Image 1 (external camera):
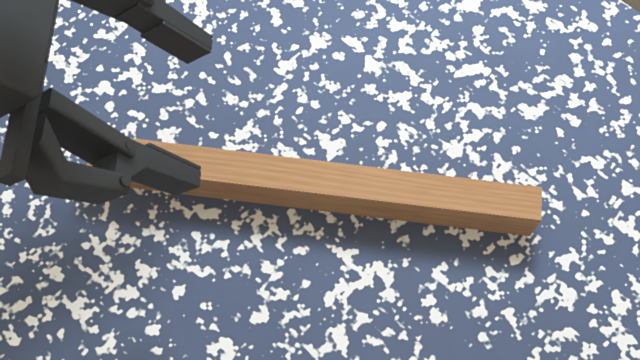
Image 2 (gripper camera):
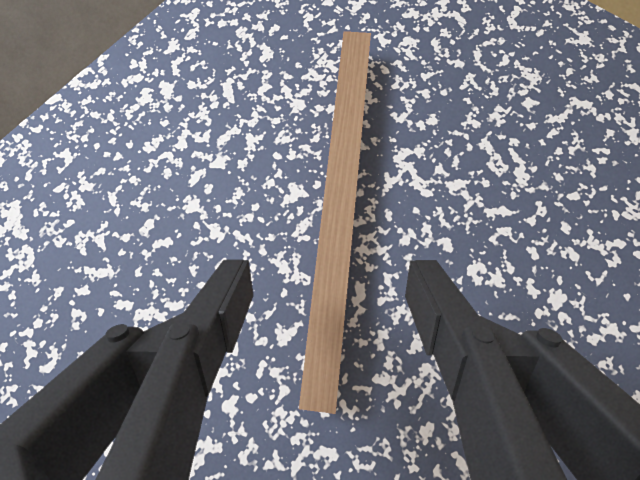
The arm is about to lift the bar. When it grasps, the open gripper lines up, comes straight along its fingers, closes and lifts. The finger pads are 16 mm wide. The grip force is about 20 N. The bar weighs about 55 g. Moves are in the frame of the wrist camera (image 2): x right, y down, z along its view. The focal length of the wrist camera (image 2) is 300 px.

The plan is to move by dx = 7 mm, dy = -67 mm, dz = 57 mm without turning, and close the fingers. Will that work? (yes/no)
no

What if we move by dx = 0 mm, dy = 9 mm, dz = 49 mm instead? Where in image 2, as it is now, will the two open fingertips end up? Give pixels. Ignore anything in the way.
(272, 283) and (380, 283)

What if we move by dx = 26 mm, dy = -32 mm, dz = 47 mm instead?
(320, 205) and (430, 205)
